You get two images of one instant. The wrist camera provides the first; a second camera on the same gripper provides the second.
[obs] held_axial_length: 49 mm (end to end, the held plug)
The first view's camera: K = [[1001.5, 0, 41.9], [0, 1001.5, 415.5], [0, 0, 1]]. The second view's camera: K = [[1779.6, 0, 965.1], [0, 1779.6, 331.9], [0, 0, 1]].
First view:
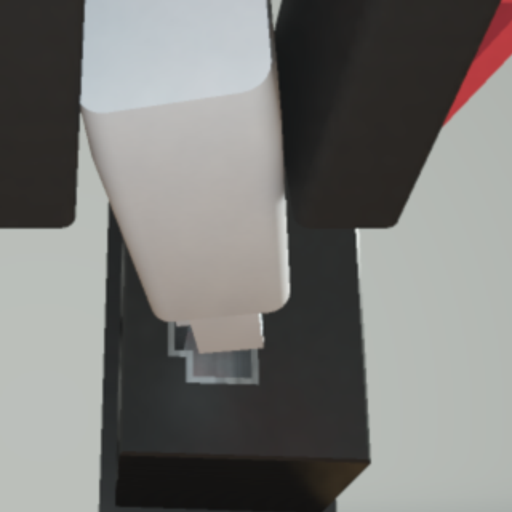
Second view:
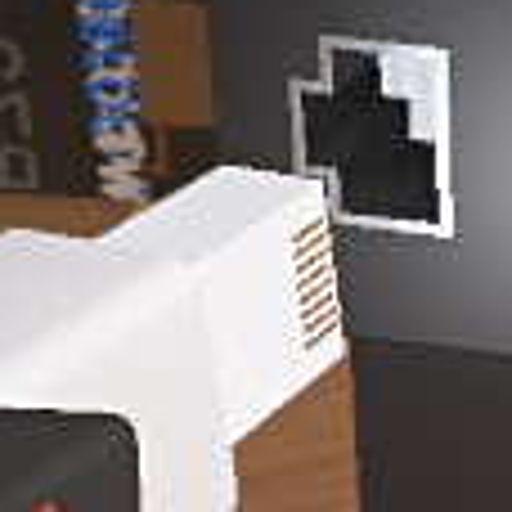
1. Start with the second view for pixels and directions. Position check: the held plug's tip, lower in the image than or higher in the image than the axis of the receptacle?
Lower
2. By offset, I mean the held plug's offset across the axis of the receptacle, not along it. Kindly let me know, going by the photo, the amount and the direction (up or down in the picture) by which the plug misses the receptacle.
Down, 2.5 mm
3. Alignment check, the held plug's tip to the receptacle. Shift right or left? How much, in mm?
1.4 mm right
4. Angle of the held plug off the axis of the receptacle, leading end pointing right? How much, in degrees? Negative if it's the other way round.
12
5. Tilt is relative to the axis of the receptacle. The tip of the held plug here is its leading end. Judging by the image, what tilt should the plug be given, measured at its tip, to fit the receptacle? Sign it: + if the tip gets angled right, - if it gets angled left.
-12°
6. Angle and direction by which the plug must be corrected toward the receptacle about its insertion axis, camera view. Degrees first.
3° clockwise
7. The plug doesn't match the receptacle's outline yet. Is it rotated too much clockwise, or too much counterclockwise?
It's rotated too much counterclockwise.
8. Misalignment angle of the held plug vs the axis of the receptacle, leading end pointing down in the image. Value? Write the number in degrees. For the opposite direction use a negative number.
-1
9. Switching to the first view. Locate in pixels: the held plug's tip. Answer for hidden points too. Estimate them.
x=228, y=300
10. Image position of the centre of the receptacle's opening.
x=221, y=330
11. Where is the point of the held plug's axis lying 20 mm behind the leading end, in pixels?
x=211, y=213
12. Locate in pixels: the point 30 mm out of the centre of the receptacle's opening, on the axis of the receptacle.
x=260, y=205
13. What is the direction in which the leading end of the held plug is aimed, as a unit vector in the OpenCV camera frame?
[0.25, 0.27, 0.93]
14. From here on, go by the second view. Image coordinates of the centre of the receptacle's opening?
x=386, y=137
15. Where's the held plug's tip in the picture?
x=287, y=259
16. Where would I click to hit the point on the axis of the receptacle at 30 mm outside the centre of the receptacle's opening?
x=190, y=332
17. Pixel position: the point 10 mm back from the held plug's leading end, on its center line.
x=184, y=331
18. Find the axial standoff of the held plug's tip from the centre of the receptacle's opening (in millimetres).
14.8
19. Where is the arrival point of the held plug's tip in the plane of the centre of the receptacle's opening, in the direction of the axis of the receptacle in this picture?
x=372, y=172
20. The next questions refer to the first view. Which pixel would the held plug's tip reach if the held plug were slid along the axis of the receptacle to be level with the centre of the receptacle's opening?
x=212, y=351
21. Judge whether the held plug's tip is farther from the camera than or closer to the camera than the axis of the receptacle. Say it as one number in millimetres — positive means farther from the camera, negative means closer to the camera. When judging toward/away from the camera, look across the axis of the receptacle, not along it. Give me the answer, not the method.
-2.9
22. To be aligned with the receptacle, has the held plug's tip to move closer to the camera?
No
